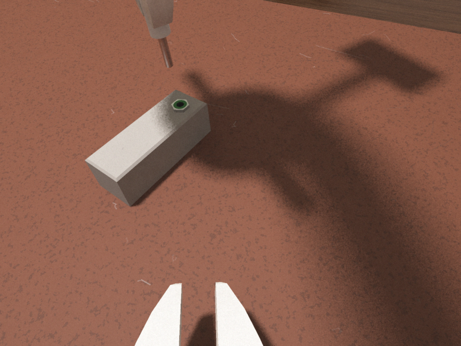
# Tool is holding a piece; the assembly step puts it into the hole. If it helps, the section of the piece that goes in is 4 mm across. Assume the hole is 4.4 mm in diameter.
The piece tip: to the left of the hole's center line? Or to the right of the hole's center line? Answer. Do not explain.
Left

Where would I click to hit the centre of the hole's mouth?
(180, 104)

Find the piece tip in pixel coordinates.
(169, 66)

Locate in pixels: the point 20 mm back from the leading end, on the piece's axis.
(159, 29)

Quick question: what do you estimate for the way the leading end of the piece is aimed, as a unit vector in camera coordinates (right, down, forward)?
[0.09, 0.60, 0.79]

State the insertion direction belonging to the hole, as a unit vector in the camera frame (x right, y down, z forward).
[0.05, 0.63, 0.78]

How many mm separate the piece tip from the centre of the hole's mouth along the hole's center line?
26 mm

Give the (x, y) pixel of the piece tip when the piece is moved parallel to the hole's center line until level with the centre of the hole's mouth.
(178, 105)

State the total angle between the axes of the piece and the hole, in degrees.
3 deg
